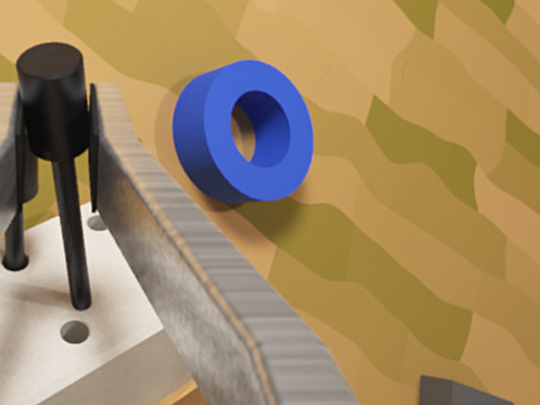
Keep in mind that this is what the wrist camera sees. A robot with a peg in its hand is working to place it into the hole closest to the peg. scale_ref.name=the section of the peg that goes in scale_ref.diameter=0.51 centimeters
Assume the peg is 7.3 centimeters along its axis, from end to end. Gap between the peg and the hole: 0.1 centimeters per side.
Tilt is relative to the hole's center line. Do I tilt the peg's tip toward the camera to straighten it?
Yes.
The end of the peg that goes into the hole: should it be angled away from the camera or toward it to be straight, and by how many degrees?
Toward the camera, 6°
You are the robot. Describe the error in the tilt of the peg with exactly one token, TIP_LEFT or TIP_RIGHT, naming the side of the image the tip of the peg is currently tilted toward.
TIP_RIGHT
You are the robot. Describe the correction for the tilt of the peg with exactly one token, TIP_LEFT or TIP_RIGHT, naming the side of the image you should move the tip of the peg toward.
TIP_LEFT
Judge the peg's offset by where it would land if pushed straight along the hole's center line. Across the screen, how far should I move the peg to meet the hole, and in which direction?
1.7 mm to the left
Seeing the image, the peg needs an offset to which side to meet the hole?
The left
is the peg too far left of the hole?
no
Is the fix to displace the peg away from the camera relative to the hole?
No
